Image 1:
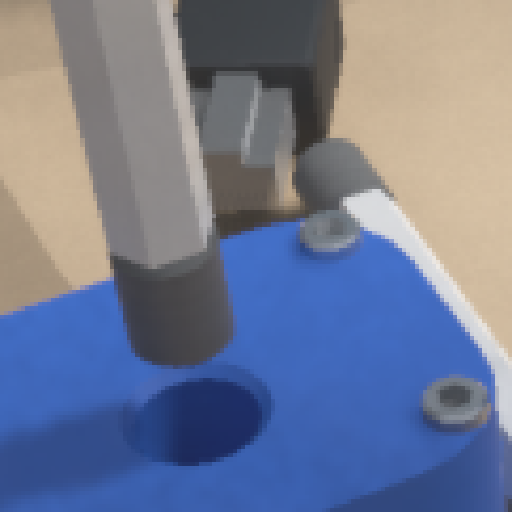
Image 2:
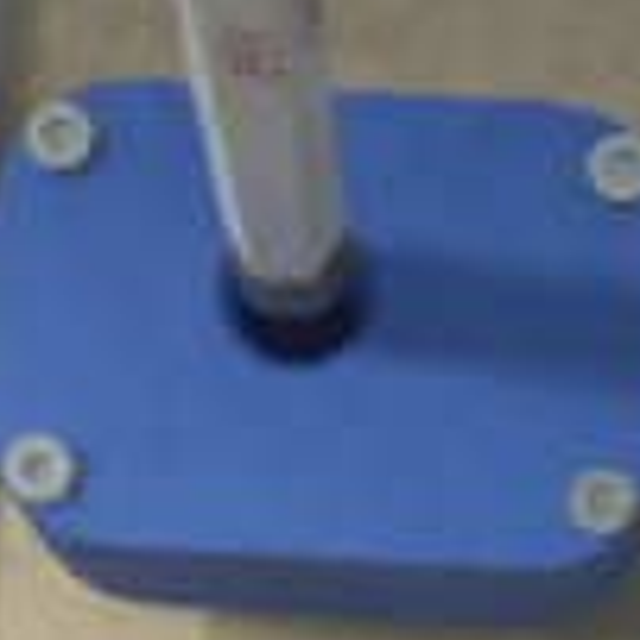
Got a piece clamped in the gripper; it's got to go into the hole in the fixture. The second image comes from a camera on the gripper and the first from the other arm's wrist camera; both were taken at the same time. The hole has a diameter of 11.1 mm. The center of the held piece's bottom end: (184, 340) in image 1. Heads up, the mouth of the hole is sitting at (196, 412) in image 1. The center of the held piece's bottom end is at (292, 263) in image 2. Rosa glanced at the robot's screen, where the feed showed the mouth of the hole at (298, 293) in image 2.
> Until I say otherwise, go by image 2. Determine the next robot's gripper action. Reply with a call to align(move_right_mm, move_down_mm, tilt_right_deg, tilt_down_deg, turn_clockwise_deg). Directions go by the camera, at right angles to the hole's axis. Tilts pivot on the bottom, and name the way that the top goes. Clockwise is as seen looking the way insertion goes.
align(0.1, 0.3, 0, 0, 0)
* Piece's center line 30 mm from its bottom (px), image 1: (119, 41)
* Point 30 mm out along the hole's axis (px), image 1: (138, 132)
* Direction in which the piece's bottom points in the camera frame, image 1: [0.04, 0.70, 0.71]
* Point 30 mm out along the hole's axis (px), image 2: (280, 195)
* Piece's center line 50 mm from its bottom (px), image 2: (260, 79)
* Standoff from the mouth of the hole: 0.85 cm
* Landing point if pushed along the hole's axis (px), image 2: (297, 289)
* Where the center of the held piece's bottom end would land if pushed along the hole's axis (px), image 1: (199, 414)
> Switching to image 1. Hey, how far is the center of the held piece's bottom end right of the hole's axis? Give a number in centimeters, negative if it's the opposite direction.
0.02
